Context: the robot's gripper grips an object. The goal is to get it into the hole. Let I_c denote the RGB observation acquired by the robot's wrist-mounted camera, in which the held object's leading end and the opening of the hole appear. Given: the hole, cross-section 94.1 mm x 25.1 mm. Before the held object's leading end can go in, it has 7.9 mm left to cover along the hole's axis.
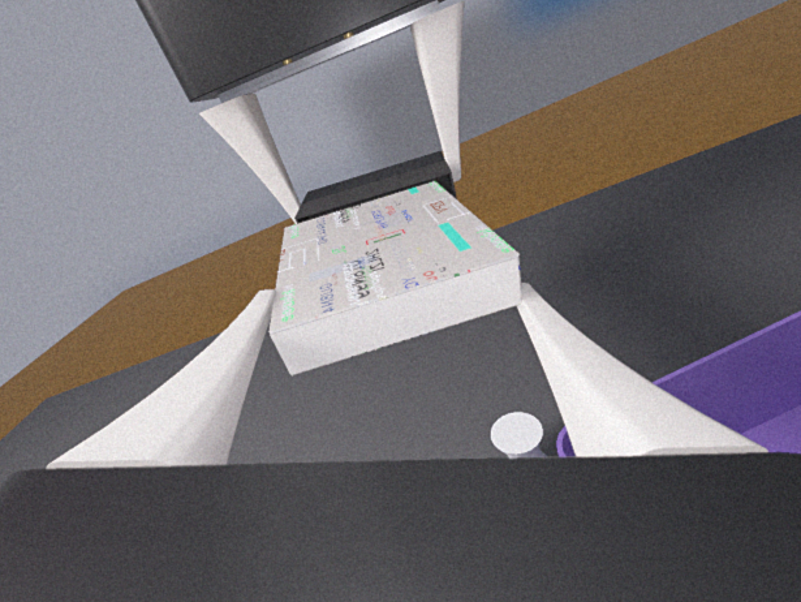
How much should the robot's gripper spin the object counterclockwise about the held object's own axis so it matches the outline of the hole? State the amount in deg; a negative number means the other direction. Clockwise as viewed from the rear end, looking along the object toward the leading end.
+2
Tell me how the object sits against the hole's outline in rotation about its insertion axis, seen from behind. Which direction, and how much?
Clockwise, 2 degrees
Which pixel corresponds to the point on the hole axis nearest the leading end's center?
x=376, y=221
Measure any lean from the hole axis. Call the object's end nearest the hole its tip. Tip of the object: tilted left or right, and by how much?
Left by 9°
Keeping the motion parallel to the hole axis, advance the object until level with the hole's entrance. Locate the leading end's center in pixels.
x=365, y=216
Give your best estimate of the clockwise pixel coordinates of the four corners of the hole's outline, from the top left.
x=297, y=219, x=449, y=173, x=457, y=214, x=312, y=254
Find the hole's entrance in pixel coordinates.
x=377, y=216
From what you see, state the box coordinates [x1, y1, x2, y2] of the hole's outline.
[297, 173, 457, 254]
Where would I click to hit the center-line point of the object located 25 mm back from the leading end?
x=370, y=236
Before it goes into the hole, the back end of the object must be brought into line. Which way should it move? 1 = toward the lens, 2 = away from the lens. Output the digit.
2
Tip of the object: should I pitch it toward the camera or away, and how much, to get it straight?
Toward, 4°
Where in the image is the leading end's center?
x=364, y=221
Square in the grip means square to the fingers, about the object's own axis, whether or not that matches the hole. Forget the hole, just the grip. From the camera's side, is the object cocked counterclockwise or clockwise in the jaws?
counterclockwise
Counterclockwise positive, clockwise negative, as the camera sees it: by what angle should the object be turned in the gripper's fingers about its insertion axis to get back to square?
-13°
